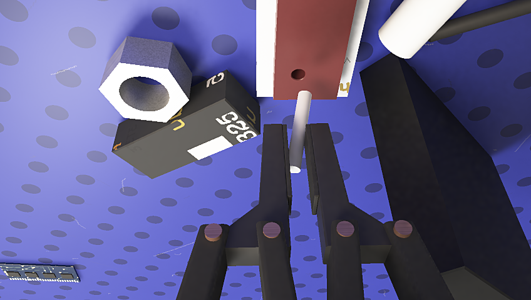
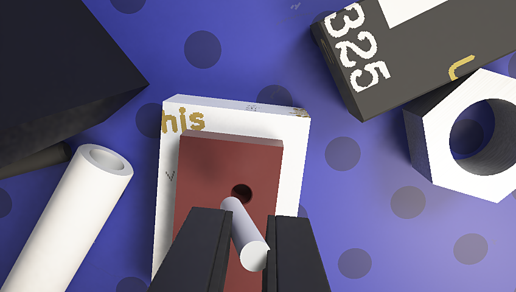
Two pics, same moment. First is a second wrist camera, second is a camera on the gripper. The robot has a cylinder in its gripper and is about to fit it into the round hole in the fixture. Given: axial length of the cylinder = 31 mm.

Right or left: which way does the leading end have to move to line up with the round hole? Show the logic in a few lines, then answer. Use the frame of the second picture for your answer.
Leading end at (231, 207), round hole at (241, 194)
Gap along the axis ≈ 10.2 mm
Pushed straight in, it lands at (234, 192)
Its miss has a component of 7.1 px left
Scale that way ≈ 4.02 px/mm
Offset = 7.1 / 4.02 = 1.8 mm
=> right
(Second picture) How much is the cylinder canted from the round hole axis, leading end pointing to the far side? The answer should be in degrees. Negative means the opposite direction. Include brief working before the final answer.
Leading end at (231, 207)
30 mm back along its center line: (254, 254)
If it were straight, that would be at (215, 277)
The difference has a component of 27.6 px to the near side
At about 5.85 px/mm, that's 27.6 / 5.85 = 4.7 mm
Its rear end leans asin(4.7 / 30) = 9° that way, so its leading end points to the far side
=> 9
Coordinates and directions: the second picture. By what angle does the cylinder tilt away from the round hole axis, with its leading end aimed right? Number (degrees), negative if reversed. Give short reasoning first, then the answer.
Leading end at (231, 207)
30 mm back along its center line: (254, 254)
If it were straight, that would be at (215, 277)
The difference has a component of 33.9 px right
At about 6.41 px/mm, that's 33.9 / 6.41 = 5.3 mm
Its rear end leans asin(5.3 / 30) = 10° that way, so its leading end points left
=> -10
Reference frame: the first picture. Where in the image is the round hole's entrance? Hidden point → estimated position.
(298, 74)
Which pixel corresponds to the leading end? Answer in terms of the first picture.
(305, 94)
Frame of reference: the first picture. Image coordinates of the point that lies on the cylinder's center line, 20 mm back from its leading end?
(297, 141)
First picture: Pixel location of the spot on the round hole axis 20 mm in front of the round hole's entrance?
(302, 113)
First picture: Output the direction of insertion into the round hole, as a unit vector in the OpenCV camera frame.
[-0.02, -0.78, 0.63]
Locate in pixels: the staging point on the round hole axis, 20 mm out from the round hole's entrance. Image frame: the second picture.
(235, 227)
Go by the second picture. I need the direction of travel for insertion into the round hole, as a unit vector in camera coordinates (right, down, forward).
[0.02, -0.21, 0.98]
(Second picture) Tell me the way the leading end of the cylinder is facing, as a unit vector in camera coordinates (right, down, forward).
[-0.18, -0.09, 0.98]
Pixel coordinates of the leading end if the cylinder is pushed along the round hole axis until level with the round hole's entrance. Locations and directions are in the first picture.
(302, 75)
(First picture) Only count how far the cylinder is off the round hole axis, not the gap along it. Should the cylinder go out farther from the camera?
No
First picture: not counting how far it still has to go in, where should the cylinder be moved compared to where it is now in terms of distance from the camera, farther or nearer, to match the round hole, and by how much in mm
nearer, 0.6 mm
